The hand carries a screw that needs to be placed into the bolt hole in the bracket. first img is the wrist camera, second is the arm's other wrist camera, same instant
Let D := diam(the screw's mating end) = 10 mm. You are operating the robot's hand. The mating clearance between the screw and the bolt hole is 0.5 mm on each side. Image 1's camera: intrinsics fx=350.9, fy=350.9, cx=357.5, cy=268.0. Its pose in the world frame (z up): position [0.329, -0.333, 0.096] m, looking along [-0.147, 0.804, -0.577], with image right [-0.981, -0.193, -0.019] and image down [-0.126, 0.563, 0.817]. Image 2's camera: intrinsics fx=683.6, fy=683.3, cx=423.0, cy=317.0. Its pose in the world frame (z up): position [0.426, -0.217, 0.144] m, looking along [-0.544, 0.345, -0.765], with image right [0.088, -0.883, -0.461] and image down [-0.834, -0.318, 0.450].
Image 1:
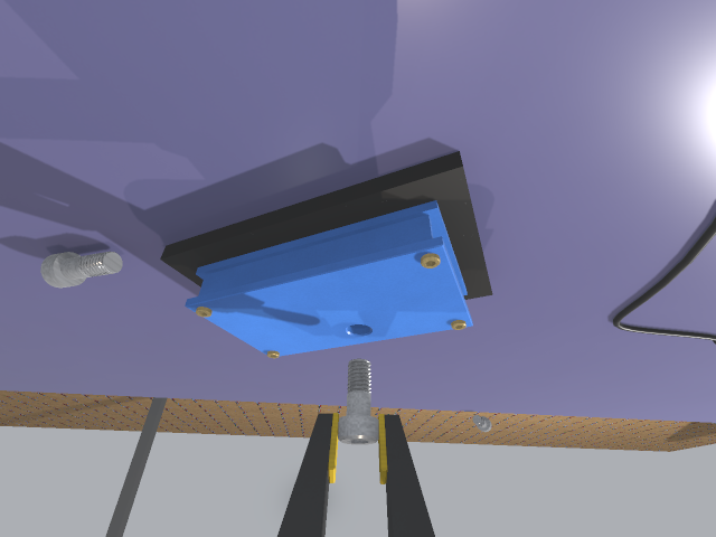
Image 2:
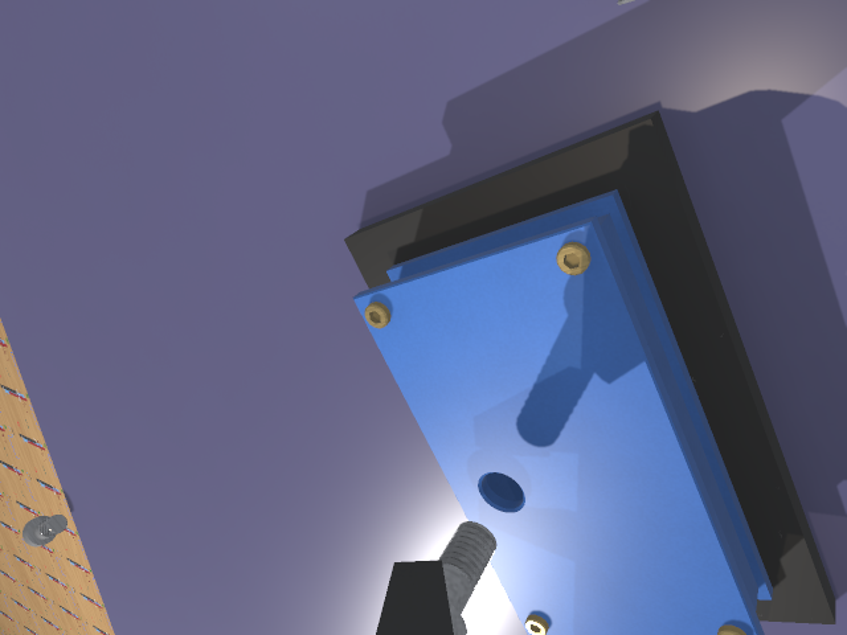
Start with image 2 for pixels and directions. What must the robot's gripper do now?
It's lined up and straight, so guide it straight in.
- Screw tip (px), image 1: (359, 362)
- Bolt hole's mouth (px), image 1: (359, 330)
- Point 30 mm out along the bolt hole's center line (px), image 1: (357, 398)
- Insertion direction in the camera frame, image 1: [0.02, -0.82, 0.58]
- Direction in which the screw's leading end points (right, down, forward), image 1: [0.02, -0.82, 0.58]
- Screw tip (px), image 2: (477, 537)
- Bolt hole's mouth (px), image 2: (501, 492)
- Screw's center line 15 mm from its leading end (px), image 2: (449, 586)
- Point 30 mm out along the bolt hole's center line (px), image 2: (448, 584)
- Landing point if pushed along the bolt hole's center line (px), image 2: (502, 494)
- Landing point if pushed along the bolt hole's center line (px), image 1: (360, 330)
